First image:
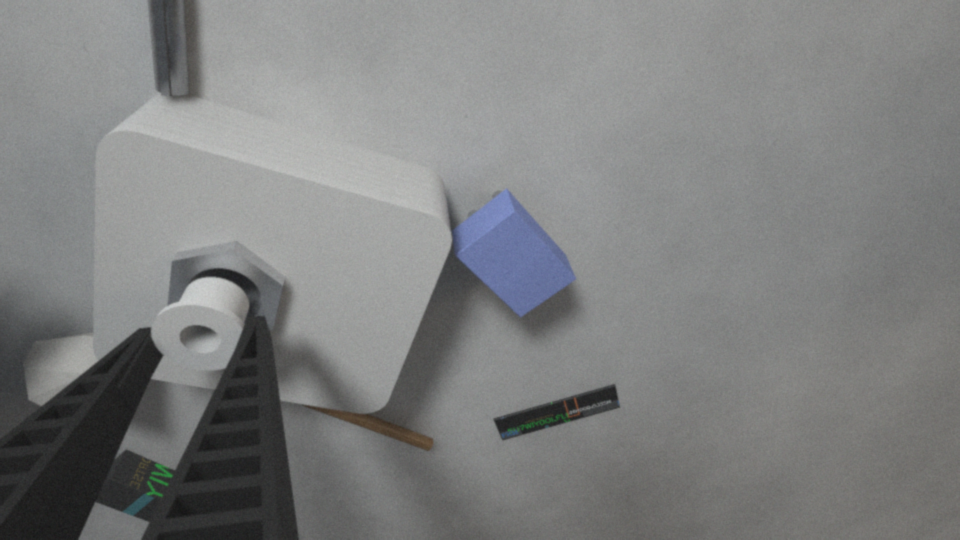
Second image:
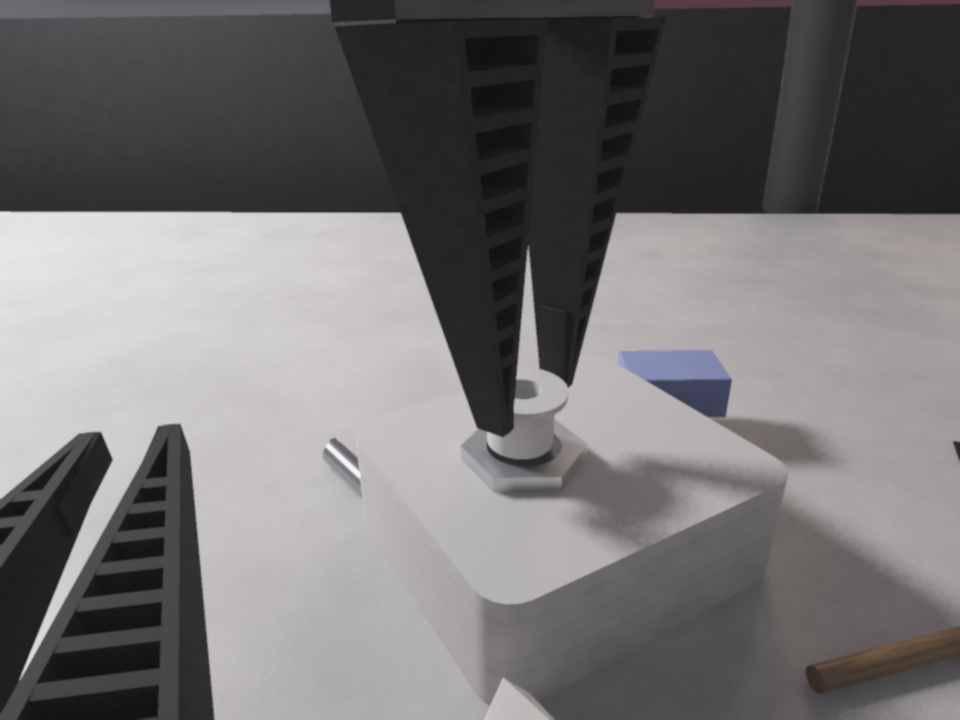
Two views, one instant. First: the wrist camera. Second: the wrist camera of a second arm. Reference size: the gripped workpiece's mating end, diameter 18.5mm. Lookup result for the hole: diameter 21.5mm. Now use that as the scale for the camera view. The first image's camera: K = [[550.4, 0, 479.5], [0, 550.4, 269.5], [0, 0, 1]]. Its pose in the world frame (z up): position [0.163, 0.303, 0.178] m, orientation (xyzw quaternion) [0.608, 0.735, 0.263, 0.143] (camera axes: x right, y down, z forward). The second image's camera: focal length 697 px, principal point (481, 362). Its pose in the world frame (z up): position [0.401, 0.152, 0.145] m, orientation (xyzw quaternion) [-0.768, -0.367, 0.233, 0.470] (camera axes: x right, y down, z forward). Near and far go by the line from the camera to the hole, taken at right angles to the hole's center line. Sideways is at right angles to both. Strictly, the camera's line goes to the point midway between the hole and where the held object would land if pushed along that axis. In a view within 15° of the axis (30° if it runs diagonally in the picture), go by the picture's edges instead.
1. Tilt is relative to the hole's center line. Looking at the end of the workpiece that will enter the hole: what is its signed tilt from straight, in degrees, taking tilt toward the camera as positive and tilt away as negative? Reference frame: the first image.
2°
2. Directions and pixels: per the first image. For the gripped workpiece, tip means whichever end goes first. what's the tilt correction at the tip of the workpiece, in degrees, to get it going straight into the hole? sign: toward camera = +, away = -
-2°
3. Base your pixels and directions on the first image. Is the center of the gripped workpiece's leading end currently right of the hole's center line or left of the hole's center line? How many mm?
Left, 1.5 mm
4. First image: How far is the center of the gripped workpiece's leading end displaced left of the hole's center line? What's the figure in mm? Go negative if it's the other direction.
1.5
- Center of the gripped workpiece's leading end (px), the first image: (216, 301)
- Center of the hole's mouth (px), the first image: (225, 296)
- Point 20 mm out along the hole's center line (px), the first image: (205, 340)
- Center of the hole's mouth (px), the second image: (524, 444)
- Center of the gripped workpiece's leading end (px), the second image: (520, 439)
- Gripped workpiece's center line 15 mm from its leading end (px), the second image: (522, 394)
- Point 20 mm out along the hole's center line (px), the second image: (525, 383)
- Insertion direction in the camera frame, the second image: [0.01, 0.89, 0.45]
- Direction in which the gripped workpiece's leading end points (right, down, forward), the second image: [-0.01, 0.88, 0.47]
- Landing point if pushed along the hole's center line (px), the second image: (519, 446)
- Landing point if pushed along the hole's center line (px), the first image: (219, 296)
